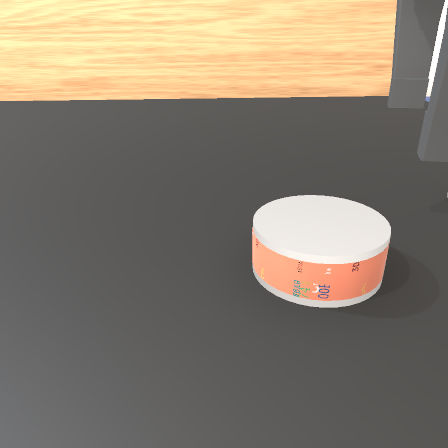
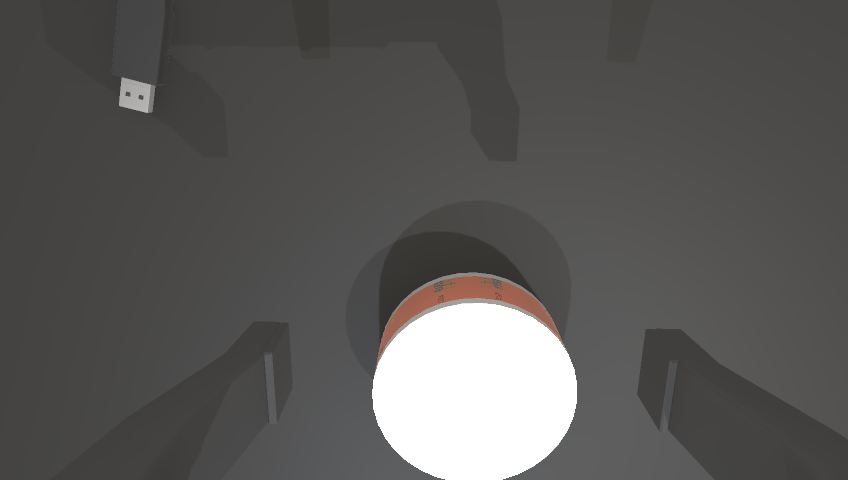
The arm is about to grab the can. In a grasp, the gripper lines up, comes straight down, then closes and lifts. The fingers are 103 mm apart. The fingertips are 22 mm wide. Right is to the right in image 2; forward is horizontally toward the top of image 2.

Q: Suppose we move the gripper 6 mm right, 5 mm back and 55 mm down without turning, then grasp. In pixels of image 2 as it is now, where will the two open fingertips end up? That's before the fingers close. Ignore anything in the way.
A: (341, 300) and (608, 305)

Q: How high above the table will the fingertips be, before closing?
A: 40 mm

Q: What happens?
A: The fingers miss it, and close on air.
